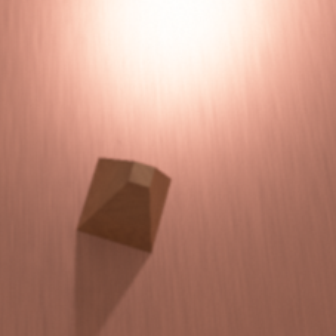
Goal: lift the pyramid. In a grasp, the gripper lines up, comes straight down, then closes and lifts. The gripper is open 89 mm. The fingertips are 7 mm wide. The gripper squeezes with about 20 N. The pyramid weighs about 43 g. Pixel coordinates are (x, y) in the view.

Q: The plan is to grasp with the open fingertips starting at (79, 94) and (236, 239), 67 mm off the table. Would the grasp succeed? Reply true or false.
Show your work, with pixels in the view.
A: Way in: clear.
The fingers overlap it by 10 mm from their tips.
They meet a corner or a slope.
That's too steep for friction to hold.
Answer: false
